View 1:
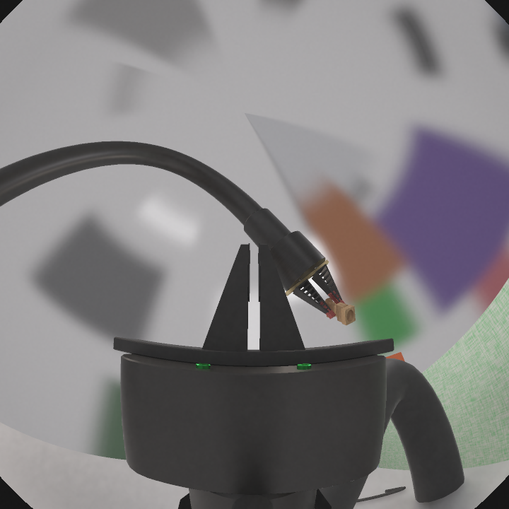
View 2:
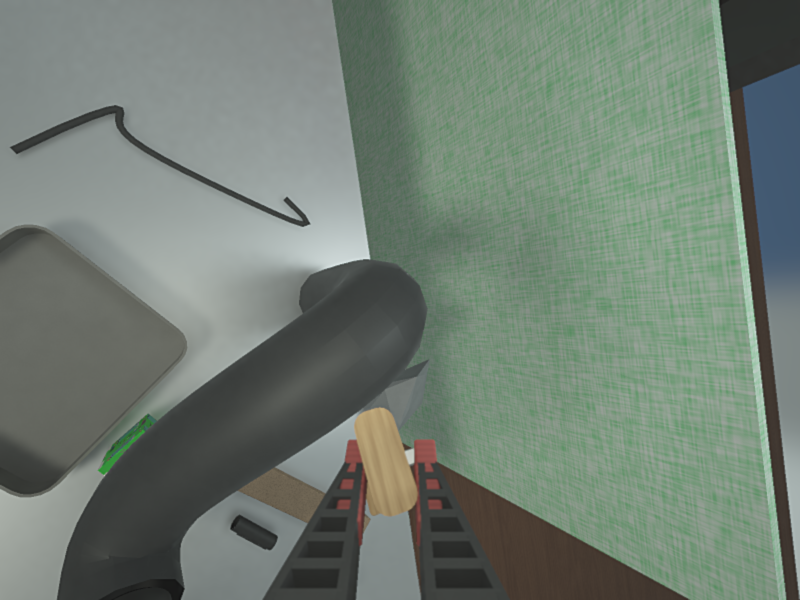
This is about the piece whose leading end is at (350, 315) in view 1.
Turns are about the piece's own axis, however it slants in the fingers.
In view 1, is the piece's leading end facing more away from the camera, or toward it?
toward
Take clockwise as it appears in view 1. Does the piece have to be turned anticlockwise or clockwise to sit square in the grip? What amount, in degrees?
19° anticlockwise
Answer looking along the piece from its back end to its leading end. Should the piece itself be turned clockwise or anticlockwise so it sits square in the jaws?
clockwise
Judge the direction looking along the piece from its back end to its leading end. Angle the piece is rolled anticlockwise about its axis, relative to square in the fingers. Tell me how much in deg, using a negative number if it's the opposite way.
19
